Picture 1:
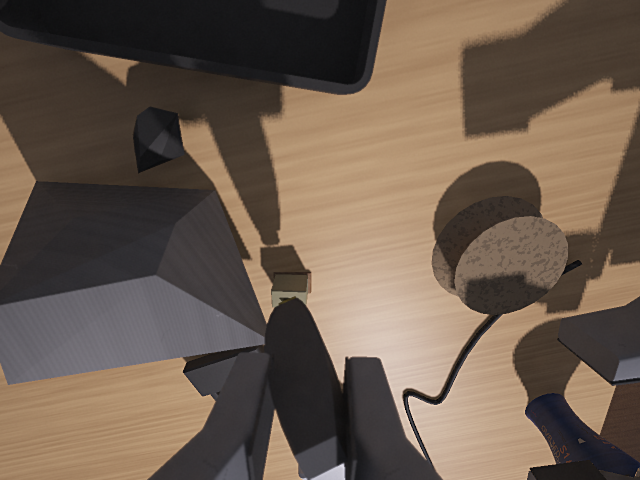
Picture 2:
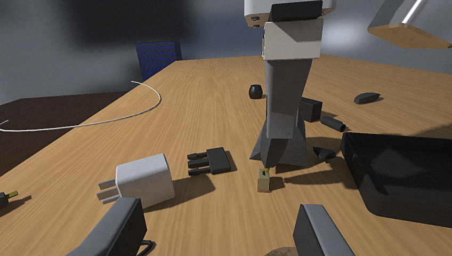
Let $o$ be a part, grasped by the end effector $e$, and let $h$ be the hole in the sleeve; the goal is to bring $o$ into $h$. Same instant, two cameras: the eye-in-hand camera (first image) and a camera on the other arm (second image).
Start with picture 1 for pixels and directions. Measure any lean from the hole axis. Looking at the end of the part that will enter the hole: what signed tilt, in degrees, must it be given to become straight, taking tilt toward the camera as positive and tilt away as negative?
11°
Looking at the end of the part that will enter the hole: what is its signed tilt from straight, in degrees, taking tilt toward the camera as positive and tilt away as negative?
-11°
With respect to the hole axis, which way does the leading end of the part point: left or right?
Left
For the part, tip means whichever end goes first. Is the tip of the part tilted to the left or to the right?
The tip is tilted to the left.
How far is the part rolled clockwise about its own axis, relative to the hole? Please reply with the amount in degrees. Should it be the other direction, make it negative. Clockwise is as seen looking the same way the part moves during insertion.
-21
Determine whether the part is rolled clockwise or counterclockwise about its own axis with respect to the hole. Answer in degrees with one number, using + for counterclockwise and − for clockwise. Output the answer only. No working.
21
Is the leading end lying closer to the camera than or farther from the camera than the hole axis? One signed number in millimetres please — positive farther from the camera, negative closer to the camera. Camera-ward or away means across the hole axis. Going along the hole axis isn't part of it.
-2
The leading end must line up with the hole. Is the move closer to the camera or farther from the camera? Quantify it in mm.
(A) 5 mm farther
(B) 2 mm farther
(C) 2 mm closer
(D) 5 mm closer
B
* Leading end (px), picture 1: (287, 301)
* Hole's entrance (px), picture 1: (288, 300)
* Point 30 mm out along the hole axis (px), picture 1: (278, 353)
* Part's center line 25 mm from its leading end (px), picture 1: (295, 336)
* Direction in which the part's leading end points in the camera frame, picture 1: [-0.20, -0.28, 0.94]
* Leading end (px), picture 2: (266, 170)
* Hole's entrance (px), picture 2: (263, 173)
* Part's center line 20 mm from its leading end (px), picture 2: (270, 153)
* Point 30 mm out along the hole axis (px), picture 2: (264, 143)
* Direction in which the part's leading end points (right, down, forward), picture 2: [-0.07, 0.83, 0.56]
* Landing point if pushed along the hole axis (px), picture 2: (265, 173)
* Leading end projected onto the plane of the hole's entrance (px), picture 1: (288, 296)
